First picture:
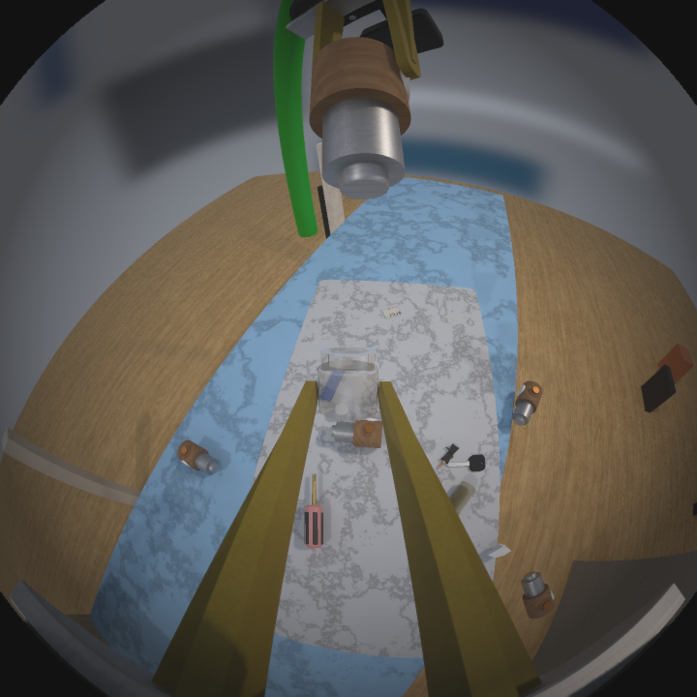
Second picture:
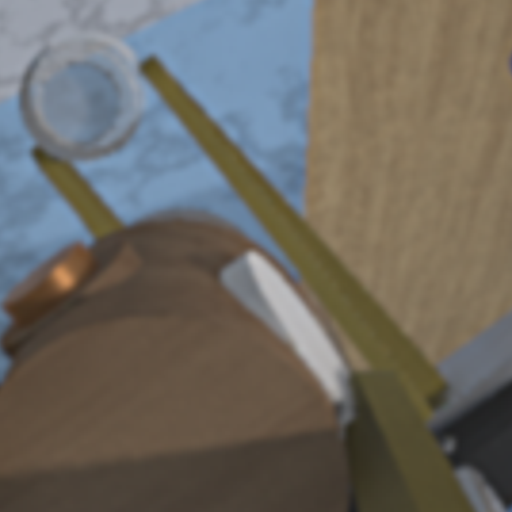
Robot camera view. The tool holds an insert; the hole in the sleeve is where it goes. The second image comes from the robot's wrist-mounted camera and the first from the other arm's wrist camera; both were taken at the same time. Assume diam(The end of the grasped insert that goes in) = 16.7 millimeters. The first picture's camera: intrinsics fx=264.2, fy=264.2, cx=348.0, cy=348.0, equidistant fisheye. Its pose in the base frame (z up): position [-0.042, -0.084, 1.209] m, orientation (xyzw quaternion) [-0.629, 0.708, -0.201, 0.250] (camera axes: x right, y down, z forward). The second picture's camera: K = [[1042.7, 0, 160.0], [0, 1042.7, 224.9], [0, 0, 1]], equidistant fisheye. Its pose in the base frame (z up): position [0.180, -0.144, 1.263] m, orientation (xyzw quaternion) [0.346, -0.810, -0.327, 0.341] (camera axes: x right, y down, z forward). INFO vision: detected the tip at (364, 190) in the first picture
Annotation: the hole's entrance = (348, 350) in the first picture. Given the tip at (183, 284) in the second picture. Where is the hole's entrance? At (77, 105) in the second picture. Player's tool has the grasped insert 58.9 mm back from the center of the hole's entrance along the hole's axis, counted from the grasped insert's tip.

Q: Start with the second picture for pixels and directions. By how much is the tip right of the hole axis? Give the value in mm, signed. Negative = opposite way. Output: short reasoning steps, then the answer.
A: Tip at (183, 284), hole at (77, 105)
Gap along the axis ≈ 58.9 mm
Pushed straight in, it lands at (182, 199)
Its miss has a component of 104.2 px right
Scale that way ≈ 4.72 px/mm
Offset = 104.2 / 4.72 = 22.1 mm
Answer: 22.1

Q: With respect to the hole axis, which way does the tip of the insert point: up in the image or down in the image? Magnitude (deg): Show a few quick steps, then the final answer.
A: Tip at (183, 284)
50 mm back along its center line: (168, 417)
If it were straight, that would be at (186, 418)
The difference has a component of 0.3 px up in the image
At about 7.89 px/mm, that's 0.3 / 7.89 = 0.0 mm
Its back end leans asin(0.0 / 50) = 0° that way
Answer: 0 deg

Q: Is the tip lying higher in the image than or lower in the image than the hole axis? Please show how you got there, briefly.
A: Tip at (183, 284), hole at (77, 105)
Gap along the axis ≈ 58.9 mm
Pushed straight in, it lands at (182, 199)
Its miss has a component of 94.2 px down in the image
Scale that way ≈ 4.64 px/mm
Offset = 94.2 / 4.64 = 20.3 mm
Answer: Lower
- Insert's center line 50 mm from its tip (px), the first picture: (358, 91)
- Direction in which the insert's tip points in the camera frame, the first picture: [0.03, 0.99, 0.14]
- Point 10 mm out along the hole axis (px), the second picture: (73, 112)
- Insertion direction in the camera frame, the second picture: [0.02, -0.25, 0.97]
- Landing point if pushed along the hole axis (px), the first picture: (363, 365)
